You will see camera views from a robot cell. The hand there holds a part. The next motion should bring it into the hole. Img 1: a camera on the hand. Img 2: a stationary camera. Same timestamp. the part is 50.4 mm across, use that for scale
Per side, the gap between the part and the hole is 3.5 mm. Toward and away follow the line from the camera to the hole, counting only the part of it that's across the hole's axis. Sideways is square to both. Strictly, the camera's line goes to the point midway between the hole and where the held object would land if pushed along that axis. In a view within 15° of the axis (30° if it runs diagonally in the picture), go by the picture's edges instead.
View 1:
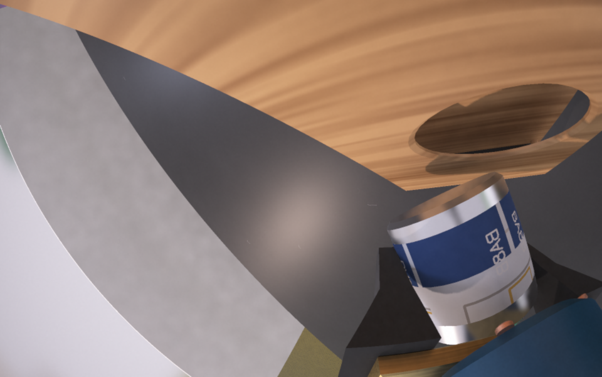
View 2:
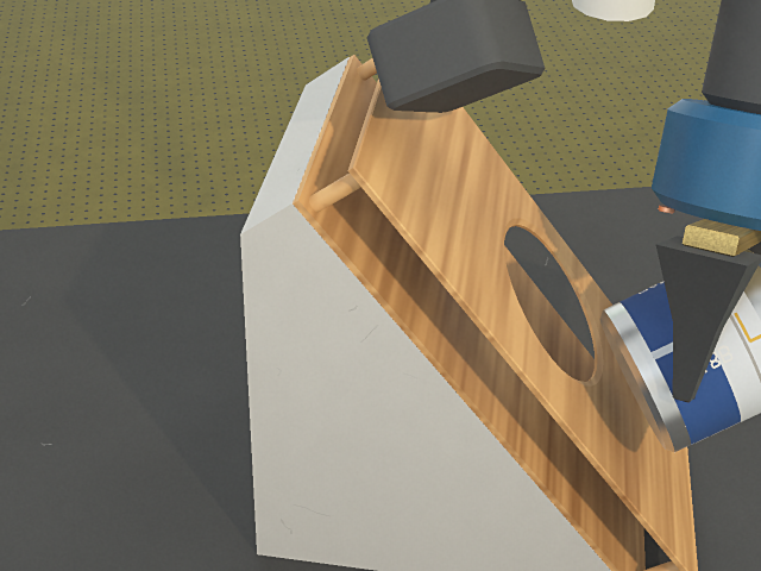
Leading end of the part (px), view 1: [442, 197]
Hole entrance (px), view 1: [505, 134]
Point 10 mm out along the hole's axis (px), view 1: [511, 167]
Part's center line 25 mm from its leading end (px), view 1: [465, 255]
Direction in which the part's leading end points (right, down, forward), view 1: [-0.39, -0.91, 0.16]
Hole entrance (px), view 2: [555, 300]
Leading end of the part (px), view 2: [632, 383]
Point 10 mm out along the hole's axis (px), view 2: [580, 288]
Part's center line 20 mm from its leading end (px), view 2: [689, 356]
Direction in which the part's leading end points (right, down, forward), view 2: [-0.90, 0.44, 0.09]
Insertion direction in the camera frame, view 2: [-0.79, 0.42, 0.45]
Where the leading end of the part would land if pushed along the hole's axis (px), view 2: [595, 399]
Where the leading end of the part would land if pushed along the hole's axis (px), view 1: [439, 163]
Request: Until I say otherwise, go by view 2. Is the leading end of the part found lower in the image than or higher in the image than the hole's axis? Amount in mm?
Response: Lower, 34.9 mm
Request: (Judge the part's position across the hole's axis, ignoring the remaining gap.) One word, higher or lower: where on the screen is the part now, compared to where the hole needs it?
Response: lower
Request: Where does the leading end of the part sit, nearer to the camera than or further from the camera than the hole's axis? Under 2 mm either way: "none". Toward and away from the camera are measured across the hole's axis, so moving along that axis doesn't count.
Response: Nearer
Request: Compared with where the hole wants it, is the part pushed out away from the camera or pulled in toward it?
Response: Pulled in
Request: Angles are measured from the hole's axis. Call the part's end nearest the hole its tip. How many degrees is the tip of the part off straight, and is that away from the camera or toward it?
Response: 22°, toward the camera
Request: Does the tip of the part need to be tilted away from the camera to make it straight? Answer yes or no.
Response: yes
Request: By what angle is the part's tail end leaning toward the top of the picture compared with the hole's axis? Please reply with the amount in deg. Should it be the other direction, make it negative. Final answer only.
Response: 1
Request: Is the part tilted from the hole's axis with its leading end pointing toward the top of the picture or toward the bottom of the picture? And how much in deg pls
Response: Down, 1°
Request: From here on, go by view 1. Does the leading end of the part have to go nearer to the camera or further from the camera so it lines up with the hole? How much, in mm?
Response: Nearer, 24.6 mm
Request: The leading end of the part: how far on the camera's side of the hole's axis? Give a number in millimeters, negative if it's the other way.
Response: -24.6
